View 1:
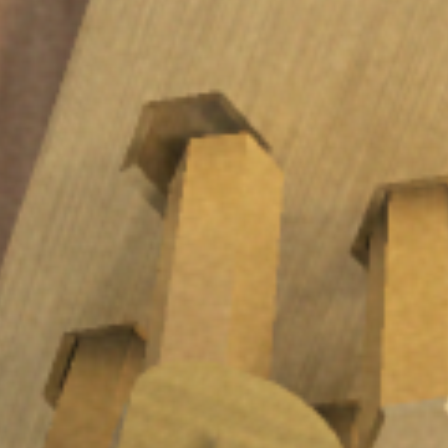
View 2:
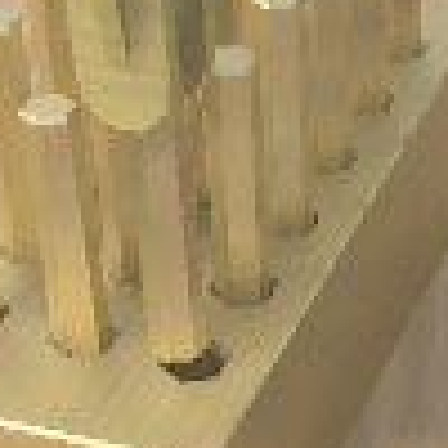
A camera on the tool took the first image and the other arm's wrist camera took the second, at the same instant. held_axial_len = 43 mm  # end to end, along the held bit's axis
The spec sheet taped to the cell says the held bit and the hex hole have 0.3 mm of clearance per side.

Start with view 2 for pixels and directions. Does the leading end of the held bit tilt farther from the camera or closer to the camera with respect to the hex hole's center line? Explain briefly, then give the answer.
If it were straight, the held bit would be seen about 55° from end-on
It's seen about 65° from end-on
Its tail end leans 65 - 55 = 10° farther from the camera, so its leading end points closer to the camera
=> closer

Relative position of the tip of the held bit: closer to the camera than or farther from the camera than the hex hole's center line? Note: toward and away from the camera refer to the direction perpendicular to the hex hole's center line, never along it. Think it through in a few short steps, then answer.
View 2: leading end at (179, 353), hex hole at (195, 360)
View 1: leading end at (227, 175), hex hole at (195, 160)
Let g be the gap along the axis, d the offset away from view 2's camera, and s the offset to the right in view 2
s ≈ -2.1 mm
In view 2 it looks 1.1 mm out along the axis: 0.81 g + 0.58 d = 1.1
In view 1 it looks 0.4 mm out along the axis: 0.35 g + 0.87 d + 0.34 s = 0.4
Solving: g = 0.6 mm, d = 1.0 mm
=> farther

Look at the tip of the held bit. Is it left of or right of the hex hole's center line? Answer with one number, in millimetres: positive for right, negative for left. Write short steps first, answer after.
Leading end at (179, 353), hex hole at (195, 360)
Gap along the axis ≈ 0.6 mm
Pushed straight in, it lands at (179, 356)
Its miss has a component of 15.4 px left
Scale that way ≈ 7.21 px/mm
Offset = 15.4 / 7.21 = 2.1 mm
=> -2.1

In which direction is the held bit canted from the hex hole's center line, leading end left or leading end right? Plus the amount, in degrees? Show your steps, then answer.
Leading end at (179, 353)
30 mm back along its center line: (156, 130)
If it were straight, that would be at (159, 149)
The difference has a component of 1.1 px left
At about 7.96 px/mm, that's 1.1 / 7.96 = 0.1 mm
Its tail end leans asin(0.1 / 30) = 0° that way
=> 0 degrees

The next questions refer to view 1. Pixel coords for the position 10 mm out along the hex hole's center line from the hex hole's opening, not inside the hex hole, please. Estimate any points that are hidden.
(181, 211)

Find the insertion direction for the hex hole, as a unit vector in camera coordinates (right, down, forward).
[0.01, -0.39, 0.92]

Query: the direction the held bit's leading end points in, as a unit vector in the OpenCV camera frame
[-0.01, -0.55, 0.84]

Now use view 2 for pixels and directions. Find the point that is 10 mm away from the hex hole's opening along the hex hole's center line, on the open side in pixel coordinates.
(189, 297)

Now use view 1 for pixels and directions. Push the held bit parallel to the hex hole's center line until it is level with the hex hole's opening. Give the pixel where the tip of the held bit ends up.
(227, 172)
